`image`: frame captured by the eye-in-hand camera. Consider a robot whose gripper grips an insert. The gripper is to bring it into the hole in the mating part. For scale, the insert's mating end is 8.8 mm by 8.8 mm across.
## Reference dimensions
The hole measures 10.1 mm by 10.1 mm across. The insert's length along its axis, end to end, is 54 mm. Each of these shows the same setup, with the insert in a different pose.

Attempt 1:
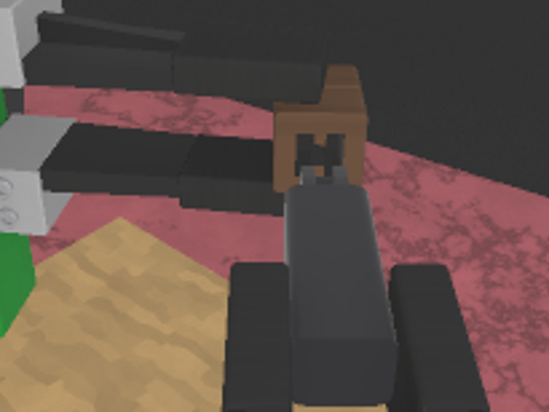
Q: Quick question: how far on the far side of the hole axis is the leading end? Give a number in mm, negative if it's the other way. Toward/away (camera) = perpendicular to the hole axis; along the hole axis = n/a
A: 0
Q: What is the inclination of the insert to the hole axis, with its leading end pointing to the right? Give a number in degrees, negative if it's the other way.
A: 0
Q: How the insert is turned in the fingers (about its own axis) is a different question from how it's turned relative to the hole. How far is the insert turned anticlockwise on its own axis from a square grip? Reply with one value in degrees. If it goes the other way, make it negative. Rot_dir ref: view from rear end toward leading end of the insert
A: 0

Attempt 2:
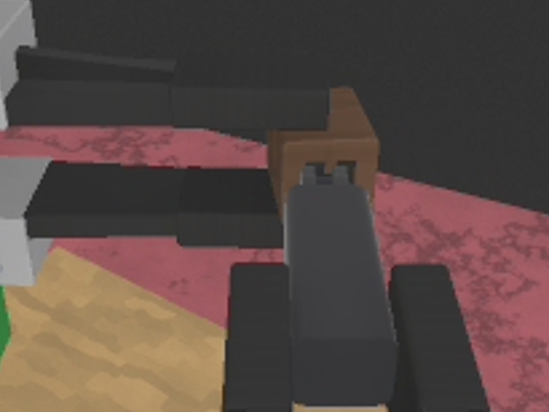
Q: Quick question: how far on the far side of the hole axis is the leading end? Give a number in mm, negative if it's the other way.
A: -1
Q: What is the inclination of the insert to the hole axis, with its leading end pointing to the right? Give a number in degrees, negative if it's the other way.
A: +7
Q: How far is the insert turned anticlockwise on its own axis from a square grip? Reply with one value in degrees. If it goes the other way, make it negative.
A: 0

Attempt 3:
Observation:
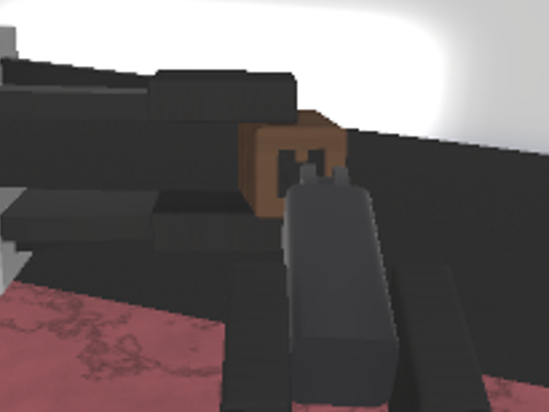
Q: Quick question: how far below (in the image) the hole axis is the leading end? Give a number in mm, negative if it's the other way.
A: 0
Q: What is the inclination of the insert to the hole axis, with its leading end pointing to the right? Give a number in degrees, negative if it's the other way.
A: +10
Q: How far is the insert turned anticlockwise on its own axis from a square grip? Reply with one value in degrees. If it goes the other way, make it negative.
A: -3

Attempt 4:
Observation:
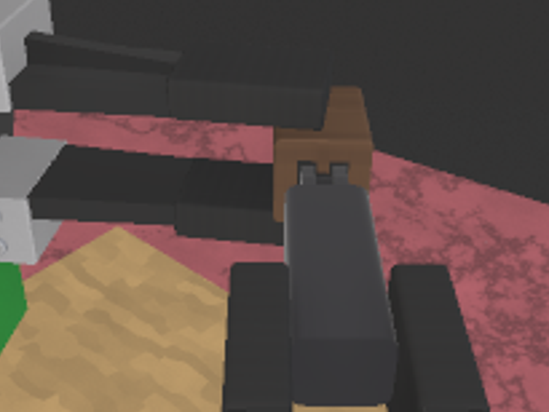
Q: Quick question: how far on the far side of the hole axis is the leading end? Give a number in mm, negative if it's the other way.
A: 0
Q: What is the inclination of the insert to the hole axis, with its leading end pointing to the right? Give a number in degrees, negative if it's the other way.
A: 0
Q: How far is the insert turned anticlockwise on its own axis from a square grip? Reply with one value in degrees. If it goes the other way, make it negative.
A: 0

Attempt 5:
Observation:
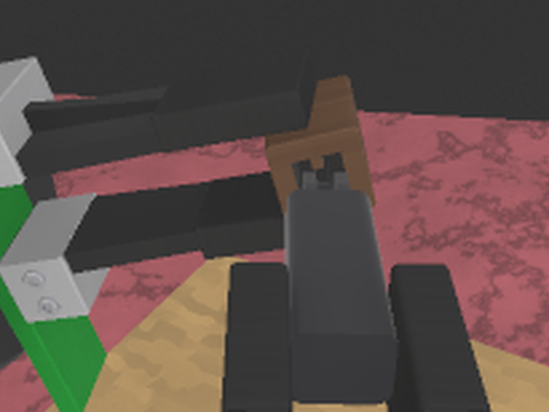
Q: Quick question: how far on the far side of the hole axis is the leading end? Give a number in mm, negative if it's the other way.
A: +1
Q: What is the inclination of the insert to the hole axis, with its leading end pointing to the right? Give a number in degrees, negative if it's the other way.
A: 0
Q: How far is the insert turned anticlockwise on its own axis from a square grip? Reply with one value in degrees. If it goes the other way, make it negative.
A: 0
